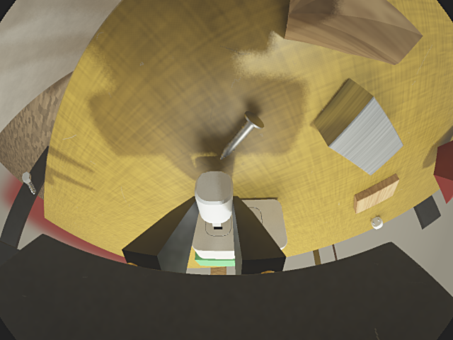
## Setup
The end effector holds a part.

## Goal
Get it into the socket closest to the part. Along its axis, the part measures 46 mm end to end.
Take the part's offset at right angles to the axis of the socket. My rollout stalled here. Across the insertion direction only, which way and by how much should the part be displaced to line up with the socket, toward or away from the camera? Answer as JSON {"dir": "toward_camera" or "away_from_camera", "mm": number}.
{"dir": "away_from_camera", "mm": 1.8}
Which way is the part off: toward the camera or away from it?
Toward the camera, 1.8 mm.
